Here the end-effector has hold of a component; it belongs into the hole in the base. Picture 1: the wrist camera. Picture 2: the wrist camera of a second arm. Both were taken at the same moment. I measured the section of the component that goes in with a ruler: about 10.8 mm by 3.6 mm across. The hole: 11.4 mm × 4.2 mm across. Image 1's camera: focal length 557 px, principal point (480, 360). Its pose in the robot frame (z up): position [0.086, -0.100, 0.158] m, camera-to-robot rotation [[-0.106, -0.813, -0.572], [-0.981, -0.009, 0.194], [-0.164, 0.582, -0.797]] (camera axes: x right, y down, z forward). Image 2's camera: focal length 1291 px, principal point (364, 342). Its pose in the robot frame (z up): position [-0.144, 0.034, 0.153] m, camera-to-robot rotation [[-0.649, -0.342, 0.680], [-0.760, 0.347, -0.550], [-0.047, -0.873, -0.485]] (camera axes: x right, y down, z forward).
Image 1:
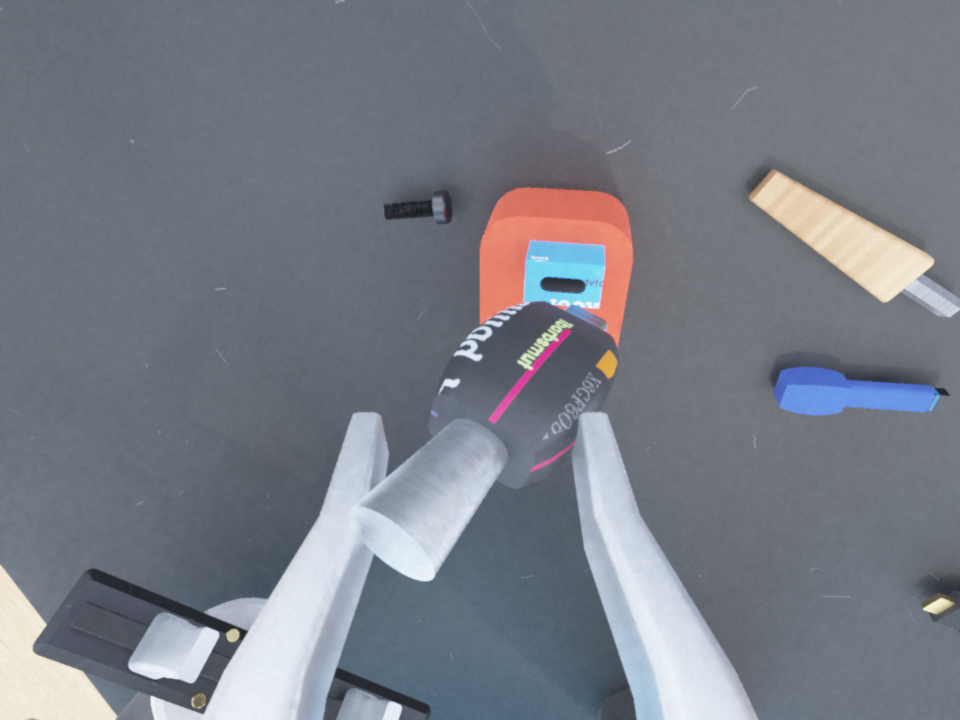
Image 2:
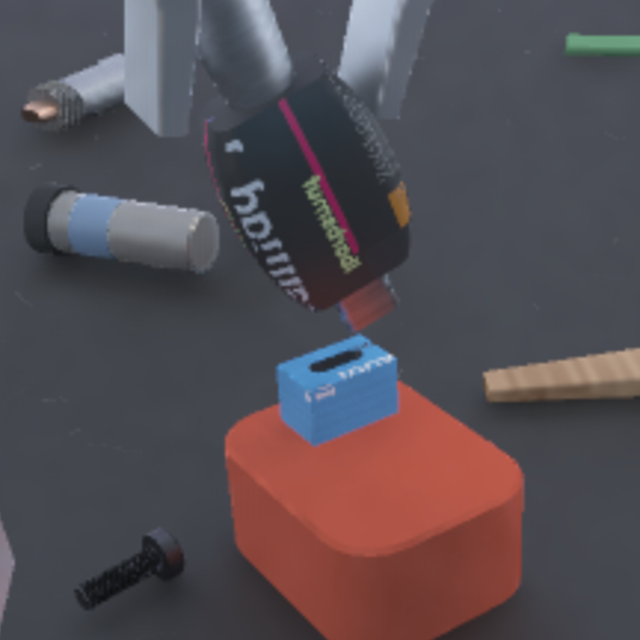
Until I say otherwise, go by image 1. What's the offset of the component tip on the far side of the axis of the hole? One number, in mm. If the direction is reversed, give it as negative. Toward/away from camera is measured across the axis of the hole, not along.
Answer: 3.7
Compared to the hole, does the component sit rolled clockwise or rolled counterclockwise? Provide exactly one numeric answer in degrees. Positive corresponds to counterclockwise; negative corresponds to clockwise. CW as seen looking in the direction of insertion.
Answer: -12.8
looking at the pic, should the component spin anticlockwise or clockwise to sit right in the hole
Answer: anticlockwise
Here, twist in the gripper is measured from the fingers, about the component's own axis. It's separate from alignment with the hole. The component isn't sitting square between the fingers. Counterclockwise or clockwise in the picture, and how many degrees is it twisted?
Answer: Clockwise, 13.3°
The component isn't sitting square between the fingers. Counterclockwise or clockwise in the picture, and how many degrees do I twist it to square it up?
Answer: Counterclockwise, 13.3°
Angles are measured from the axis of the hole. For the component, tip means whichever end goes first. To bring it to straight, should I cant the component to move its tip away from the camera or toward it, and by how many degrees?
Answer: Tip toward the camera, 2.4°
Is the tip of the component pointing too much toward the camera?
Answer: No
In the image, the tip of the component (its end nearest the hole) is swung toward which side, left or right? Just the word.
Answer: right
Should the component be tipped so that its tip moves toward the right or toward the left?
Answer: Its tip should move toward the left.
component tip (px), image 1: (587, 317)
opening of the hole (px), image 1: (562, 285)
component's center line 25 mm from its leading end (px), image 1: (540, 370)
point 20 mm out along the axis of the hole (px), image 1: (558, 329)
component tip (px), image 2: (373, 315)
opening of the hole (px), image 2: (336, 360)
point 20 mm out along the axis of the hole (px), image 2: (329, 262)
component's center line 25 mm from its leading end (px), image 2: (321, 209)
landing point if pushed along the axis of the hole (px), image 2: (375, 356)
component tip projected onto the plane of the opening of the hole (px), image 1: (587, 299)
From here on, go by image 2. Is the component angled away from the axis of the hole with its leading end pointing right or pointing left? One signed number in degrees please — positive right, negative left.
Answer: 18.8
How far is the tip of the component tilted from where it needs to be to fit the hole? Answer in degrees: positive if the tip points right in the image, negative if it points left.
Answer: +18.8°
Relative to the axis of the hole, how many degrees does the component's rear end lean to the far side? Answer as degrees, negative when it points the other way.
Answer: -11.0
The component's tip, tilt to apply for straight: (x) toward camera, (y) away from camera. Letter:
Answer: x
